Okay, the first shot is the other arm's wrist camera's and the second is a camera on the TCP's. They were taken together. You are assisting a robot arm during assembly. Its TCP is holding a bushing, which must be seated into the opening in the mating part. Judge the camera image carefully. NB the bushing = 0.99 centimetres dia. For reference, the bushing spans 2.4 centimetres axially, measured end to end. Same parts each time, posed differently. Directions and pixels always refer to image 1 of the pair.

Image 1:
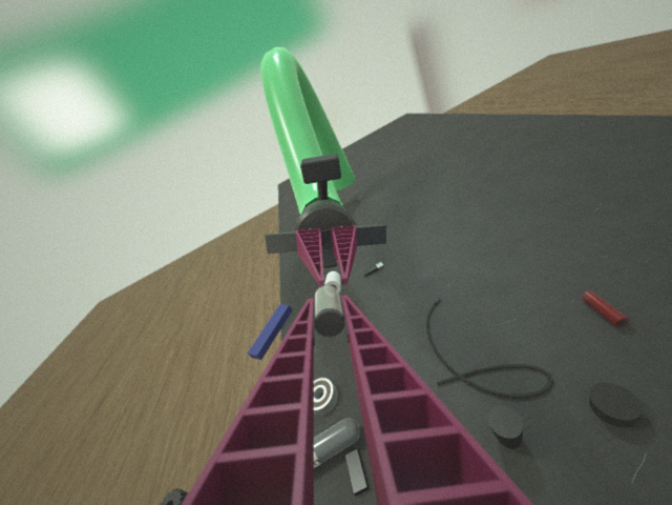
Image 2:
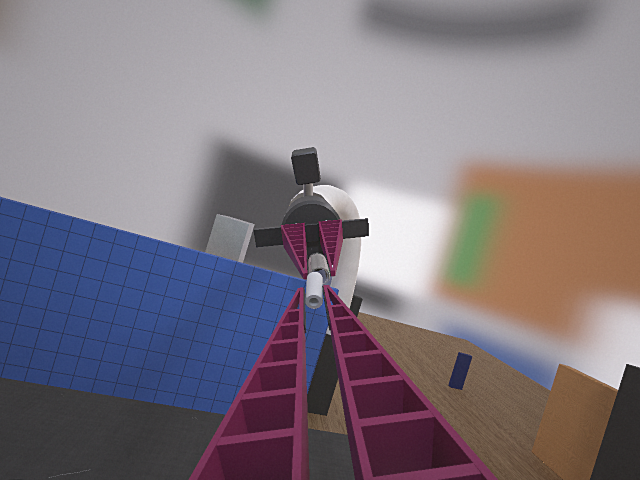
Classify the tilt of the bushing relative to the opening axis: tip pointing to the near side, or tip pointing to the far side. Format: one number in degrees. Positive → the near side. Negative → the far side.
7.6
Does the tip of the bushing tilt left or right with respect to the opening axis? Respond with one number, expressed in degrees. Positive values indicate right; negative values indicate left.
-4.3
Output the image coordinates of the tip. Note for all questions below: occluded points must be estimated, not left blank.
(332, 288)
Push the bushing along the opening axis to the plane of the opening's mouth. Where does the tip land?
(332, 292)
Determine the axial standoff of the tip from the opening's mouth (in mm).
6 mm

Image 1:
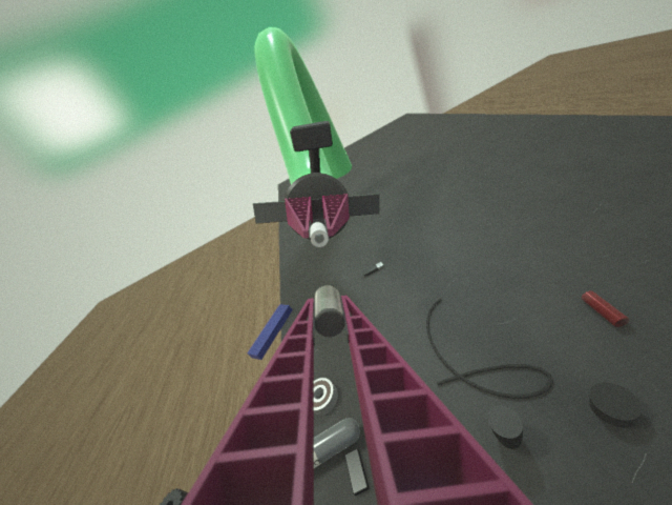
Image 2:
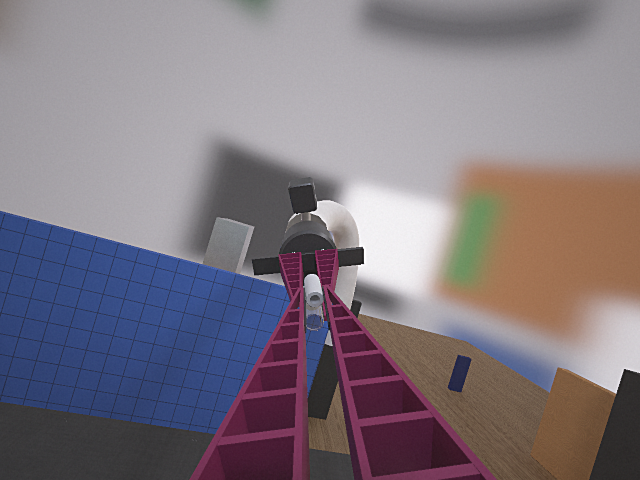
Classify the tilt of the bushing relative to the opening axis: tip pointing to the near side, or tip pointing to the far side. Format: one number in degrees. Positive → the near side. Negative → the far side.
0.0
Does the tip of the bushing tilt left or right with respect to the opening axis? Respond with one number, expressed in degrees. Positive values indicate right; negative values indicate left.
2.0
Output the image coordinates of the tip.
(319, 238)
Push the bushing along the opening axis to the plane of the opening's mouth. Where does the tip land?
(319, 240)
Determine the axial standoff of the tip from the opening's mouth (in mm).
5 mm

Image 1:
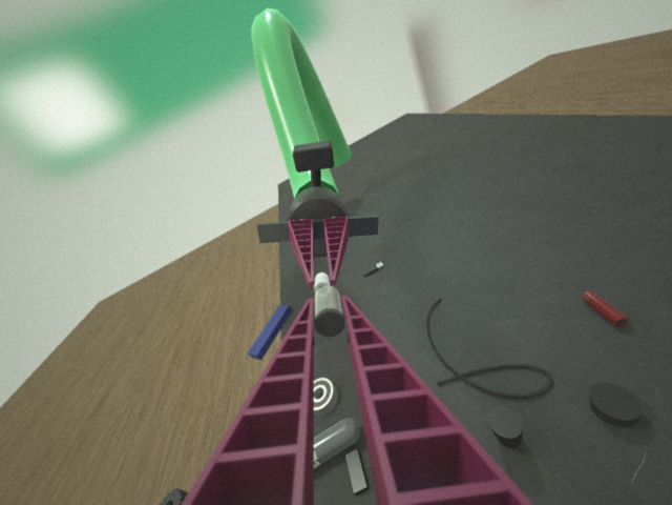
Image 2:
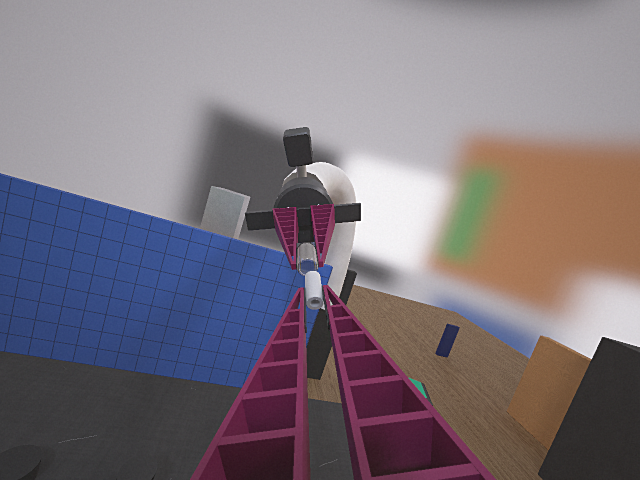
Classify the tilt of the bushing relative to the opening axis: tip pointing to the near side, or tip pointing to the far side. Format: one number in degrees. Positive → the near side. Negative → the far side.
6.7
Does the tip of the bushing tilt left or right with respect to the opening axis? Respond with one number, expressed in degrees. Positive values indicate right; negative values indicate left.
-0.2
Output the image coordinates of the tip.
(322, 289)
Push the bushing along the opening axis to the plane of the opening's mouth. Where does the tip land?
(322, 298)
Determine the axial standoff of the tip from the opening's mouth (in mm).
11 mm

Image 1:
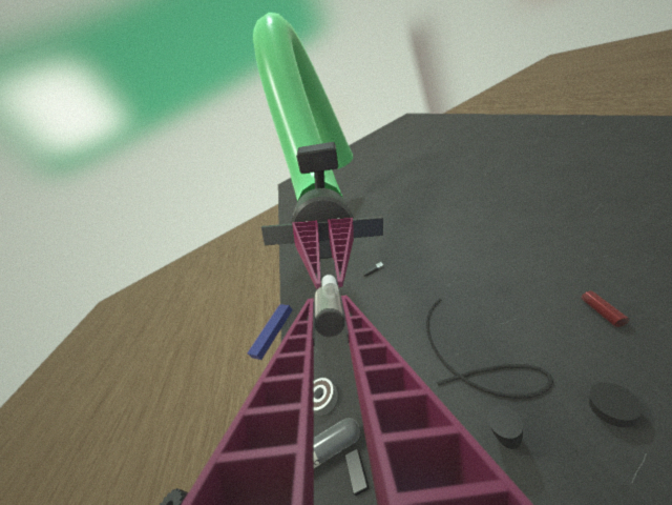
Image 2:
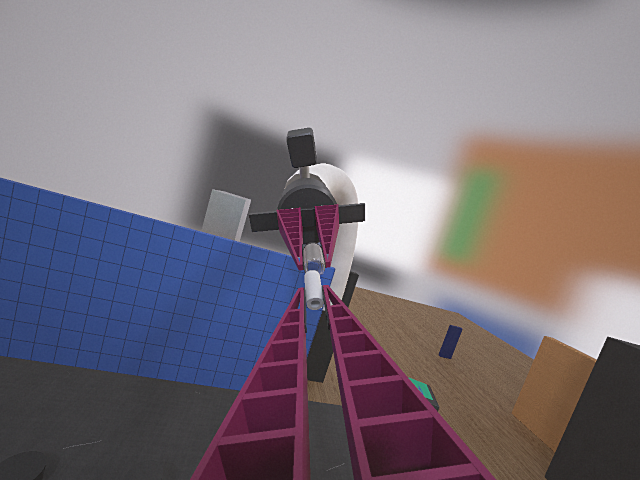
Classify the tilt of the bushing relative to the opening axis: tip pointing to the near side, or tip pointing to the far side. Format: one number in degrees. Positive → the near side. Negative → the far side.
9.7
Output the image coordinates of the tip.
(330, 290)
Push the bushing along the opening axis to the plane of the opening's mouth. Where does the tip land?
(331, 297)
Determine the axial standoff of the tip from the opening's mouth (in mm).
9 mm

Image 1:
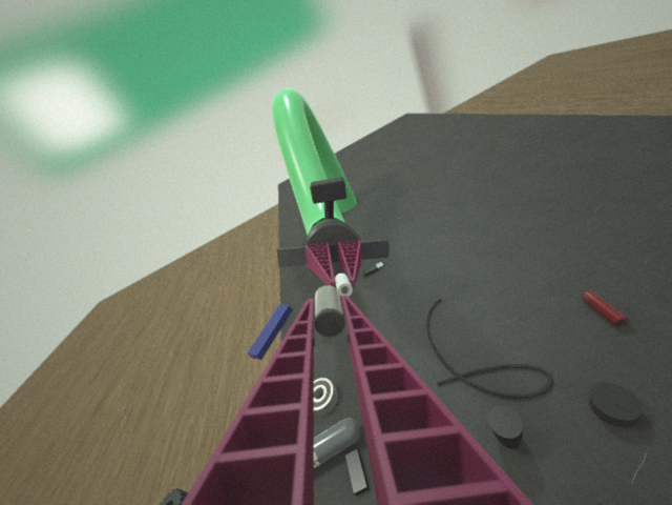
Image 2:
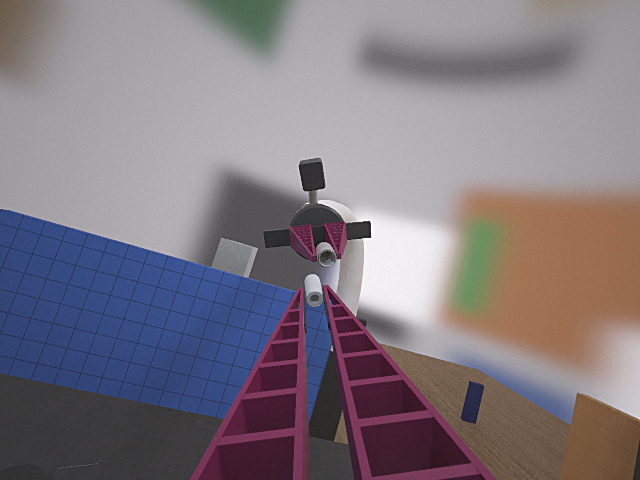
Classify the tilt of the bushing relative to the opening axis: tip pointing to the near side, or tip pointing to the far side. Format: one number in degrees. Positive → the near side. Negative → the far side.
4.6
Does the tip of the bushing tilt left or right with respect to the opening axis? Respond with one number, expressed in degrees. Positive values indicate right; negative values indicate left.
1.7
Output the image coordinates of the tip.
(345, 290)
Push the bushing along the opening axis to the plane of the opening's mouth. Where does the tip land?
(349, 306)
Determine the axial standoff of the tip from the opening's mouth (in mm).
23 mm
